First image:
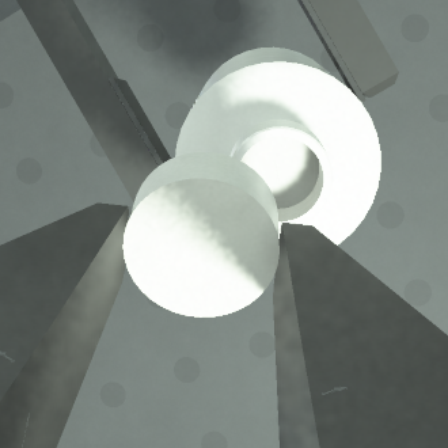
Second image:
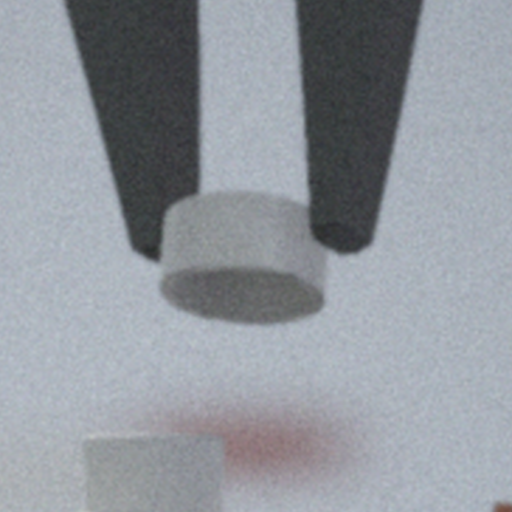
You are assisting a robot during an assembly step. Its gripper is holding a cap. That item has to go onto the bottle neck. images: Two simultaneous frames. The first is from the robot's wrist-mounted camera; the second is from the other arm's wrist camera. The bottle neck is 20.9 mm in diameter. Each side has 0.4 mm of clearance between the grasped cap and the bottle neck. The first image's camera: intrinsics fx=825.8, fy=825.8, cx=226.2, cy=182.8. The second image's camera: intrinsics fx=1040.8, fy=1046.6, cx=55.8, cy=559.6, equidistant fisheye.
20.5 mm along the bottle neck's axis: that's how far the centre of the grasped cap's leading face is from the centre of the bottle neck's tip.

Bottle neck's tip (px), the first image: (280, 179)
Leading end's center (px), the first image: (205, 218)
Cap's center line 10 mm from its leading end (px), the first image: (201, 245)
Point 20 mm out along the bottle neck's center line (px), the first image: (284, 203)
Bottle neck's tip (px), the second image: (154, 436)
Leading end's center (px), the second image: (242, 297)
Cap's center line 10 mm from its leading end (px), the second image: (246, 236)
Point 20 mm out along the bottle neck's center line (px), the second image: (152, 304)
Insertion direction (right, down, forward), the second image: [0.01, 1.00, 0.08]
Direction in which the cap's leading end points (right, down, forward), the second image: [-0.10, 0.99, -0.09]
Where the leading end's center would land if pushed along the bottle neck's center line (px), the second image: (244, 435)
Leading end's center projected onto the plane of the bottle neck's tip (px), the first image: (211, 192)

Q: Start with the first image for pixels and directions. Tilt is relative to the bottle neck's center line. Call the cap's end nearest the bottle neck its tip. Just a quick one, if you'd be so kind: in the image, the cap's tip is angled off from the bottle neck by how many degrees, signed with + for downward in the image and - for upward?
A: -11°

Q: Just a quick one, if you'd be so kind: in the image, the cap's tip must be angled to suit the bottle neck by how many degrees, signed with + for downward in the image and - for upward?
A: +11°

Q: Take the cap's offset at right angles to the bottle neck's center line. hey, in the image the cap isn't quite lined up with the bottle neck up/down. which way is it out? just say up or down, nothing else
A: down

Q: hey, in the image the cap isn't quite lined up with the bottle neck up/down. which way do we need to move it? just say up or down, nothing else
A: up
